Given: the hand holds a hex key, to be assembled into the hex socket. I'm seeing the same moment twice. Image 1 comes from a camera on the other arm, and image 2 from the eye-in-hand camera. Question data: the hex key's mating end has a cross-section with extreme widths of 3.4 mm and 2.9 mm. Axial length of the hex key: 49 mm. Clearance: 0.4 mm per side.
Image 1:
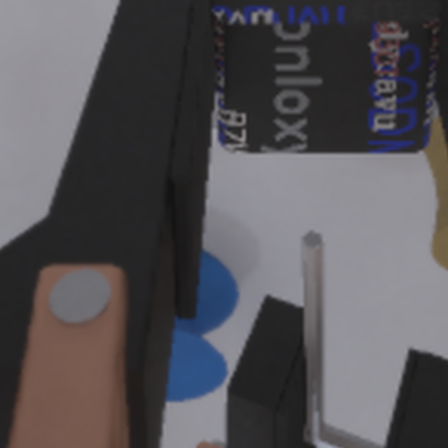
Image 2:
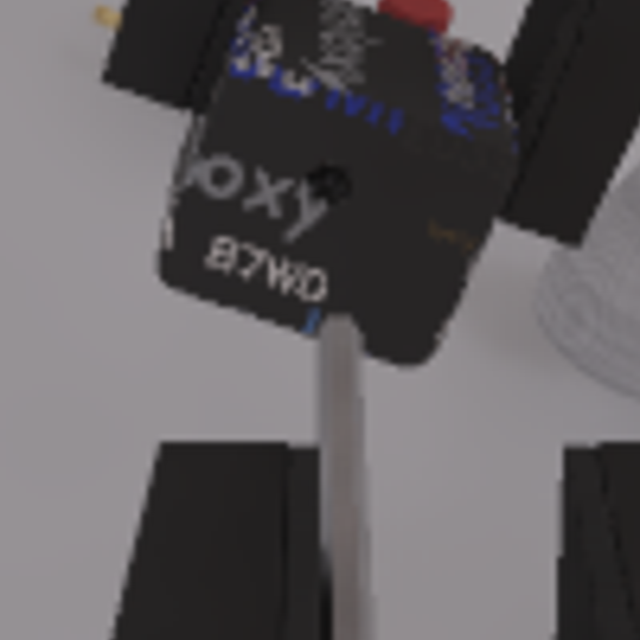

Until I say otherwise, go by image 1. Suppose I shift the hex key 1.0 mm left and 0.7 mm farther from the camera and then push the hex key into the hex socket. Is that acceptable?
No. Turn the hex key 20.7° clockwise, as seen from its tail end. Then make that move, and guide it straight in.
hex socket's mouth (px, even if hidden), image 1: (308, 98)
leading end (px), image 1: (312, 239)
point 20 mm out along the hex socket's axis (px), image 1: (306, 200)
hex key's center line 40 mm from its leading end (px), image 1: (314, 406)
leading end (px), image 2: (338, 330)
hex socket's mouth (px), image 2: (328, 186)
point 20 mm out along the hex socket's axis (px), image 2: (325, 290)
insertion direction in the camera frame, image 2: [0.02, -0.34, 0.94]
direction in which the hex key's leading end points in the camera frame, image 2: [-0.01, -0.35, 0.94]
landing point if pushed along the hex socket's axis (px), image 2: (341, 182)
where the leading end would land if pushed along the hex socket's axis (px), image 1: (315, 103)

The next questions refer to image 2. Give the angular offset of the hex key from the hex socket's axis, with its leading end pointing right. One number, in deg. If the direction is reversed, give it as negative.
-1.3

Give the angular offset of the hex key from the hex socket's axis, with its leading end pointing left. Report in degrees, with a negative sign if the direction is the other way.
1.3
